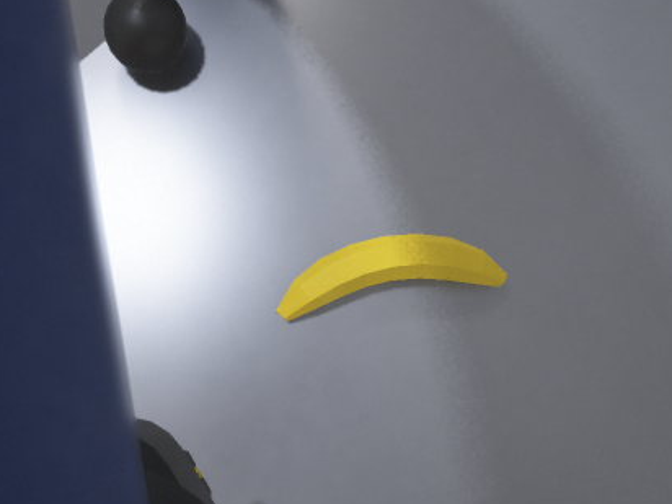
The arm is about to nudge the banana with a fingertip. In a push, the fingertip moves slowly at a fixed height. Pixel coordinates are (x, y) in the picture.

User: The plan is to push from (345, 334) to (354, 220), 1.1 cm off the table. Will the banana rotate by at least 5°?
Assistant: Yes.

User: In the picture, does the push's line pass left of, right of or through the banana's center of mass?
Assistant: Left of it
